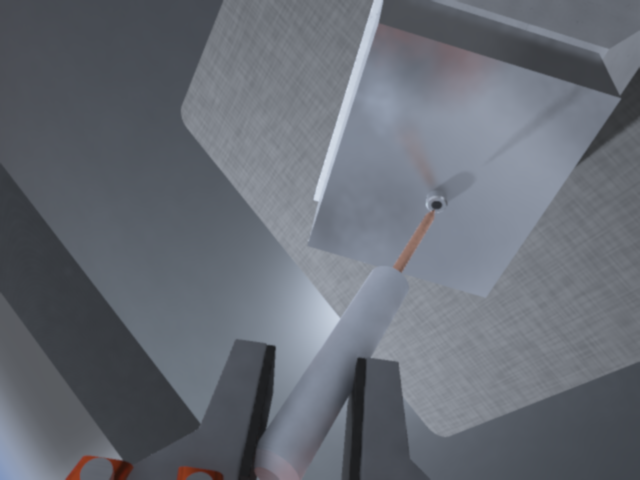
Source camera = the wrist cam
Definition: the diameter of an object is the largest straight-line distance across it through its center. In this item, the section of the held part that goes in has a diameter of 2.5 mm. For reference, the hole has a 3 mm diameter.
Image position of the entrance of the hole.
(436, 205)
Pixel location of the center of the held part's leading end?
(434, 209)
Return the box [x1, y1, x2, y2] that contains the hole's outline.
[431, 200, 442, 209]
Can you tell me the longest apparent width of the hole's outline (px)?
11
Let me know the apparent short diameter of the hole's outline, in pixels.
9
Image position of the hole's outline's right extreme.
(442, 205)
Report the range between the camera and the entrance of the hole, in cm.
15.8 cm
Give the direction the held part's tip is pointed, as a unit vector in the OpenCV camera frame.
[0.46, -0.56, 0.69]
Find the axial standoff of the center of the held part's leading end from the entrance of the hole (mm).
2
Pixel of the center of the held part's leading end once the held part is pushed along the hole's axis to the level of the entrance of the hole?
(434, 205)
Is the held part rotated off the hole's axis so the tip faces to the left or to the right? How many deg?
18.0 degrees right
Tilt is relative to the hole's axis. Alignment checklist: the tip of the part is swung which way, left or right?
right
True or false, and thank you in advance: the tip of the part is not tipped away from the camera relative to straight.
False
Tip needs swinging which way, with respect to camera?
Toward the camera.
